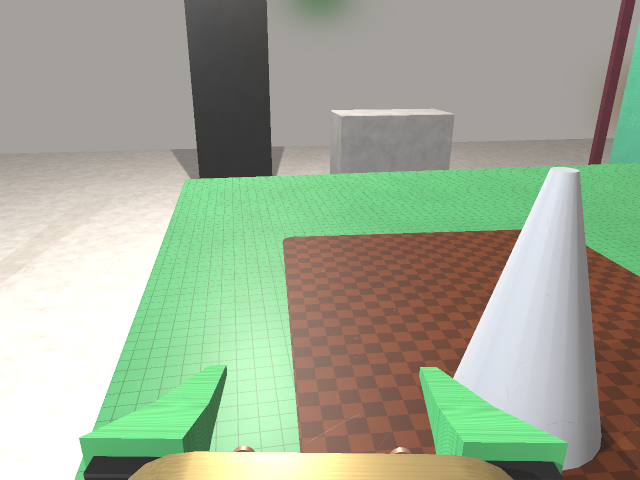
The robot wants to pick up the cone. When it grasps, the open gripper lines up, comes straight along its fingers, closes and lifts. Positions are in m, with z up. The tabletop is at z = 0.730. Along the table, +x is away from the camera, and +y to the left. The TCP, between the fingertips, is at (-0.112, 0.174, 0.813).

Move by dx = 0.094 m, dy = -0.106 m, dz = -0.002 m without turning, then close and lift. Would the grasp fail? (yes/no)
no
